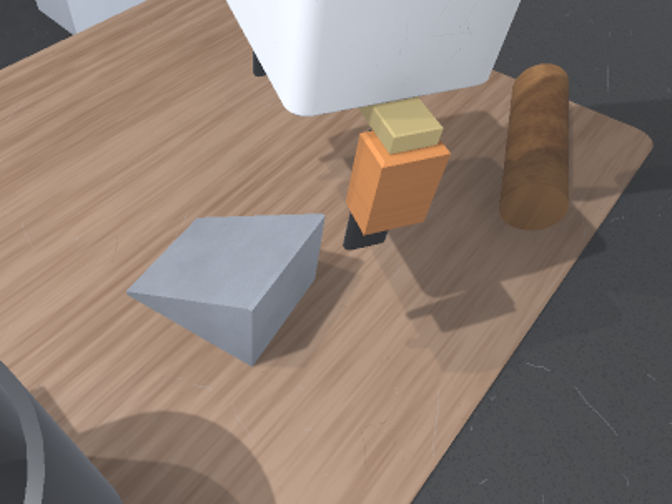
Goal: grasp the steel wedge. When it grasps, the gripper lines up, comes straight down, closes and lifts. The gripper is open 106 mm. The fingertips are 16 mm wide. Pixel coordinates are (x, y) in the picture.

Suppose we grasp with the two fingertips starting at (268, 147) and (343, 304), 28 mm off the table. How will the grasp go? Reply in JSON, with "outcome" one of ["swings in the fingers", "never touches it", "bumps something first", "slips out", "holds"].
{"outcome": "slips out"}
